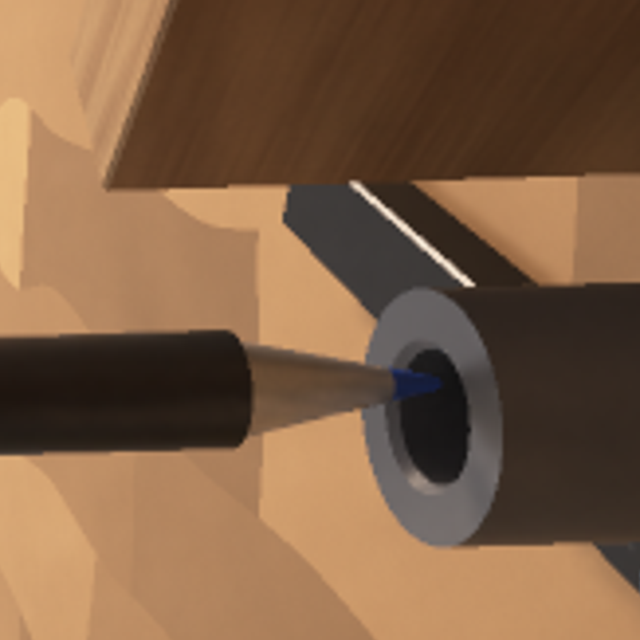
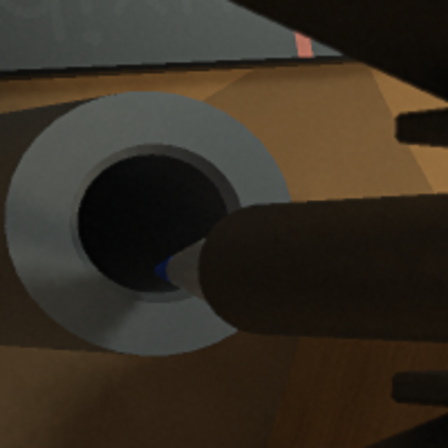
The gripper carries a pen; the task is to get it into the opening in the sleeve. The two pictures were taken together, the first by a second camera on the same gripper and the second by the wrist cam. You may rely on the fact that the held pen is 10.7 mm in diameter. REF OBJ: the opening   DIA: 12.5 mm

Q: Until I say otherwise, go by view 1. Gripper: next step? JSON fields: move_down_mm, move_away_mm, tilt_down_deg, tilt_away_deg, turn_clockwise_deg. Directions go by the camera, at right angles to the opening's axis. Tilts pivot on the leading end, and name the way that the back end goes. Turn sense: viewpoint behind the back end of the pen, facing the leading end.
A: {"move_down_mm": 3.0, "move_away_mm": 2.9, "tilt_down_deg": 0, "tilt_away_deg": 0, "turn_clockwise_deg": 0}
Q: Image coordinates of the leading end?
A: [438, 383]
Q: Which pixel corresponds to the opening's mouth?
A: [425, 417]
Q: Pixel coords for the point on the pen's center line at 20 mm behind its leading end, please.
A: [213, 389]
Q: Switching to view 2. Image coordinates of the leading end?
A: [161, 270]
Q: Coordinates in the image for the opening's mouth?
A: [160, 223]
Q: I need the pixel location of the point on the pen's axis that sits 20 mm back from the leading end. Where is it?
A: [276, 269]
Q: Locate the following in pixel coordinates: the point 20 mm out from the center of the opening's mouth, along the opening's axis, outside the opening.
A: [276, 218]
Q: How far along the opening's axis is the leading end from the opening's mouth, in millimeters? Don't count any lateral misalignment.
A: 0 mm
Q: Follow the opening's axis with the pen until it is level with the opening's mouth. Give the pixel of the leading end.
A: [160, 270]
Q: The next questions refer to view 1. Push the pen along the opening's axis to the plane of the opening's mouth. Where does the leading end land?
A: [439, 383]
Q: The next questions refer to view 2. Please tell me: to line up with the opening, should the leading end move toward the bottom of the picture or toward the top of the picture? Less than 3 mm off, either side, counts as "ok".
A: up
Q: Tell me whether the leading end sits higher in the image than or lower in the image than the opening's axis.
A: lower
